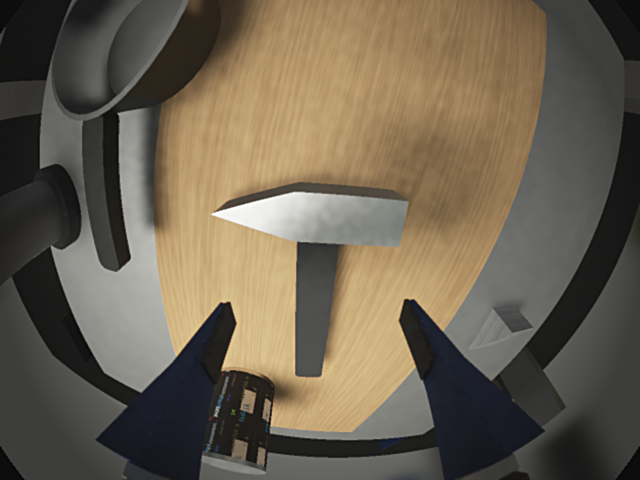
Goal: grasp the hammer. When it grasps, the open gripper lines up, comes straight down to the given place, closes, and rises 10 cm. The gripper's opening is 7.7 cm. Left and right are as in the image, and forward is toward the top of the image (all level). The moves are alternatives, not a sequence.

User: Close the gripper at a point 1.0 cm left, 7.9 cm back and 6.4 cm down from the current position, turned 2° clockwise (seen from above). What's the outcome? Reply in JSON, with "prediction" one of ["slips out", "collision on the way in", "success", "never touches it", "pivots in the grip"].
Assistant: {"prediction": "pivots in the grip"}

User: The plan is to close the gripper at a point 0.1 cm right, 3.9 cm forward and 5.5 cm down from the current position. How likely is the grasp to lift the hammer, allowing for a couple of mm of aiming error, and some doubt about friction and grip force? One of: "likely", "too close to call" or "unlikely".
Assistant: unlikely
